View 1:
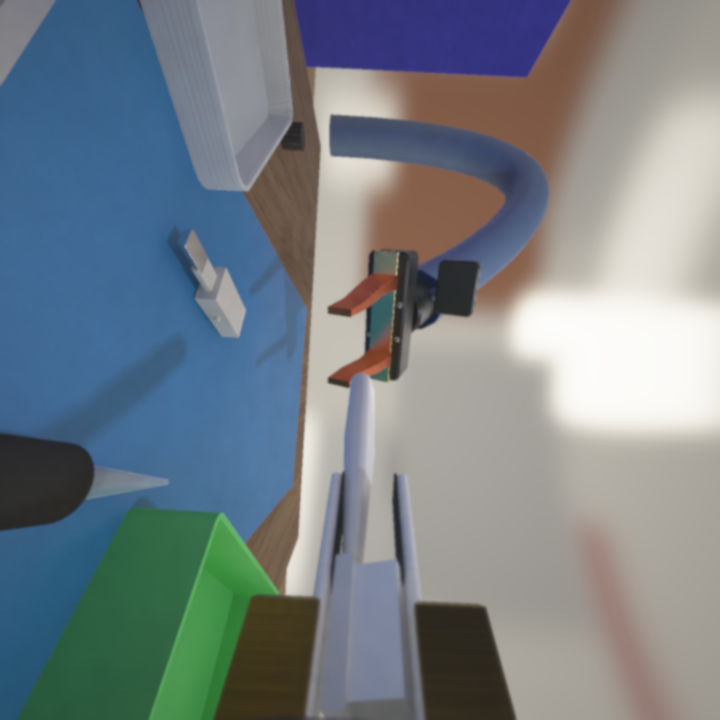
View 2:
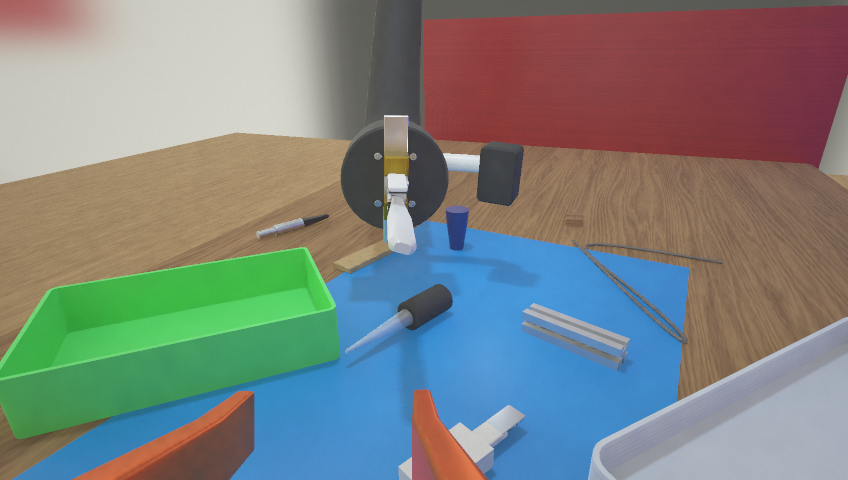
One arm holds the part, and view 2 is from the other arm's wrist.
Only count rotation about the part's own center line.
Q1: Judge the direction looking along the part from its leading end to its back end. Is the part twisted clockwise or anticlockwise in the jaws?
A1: Clockwise
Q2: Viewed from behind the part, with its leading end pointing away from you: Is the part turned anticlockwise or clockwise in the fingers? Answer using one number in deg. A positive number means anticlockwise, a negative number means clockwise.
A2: 16
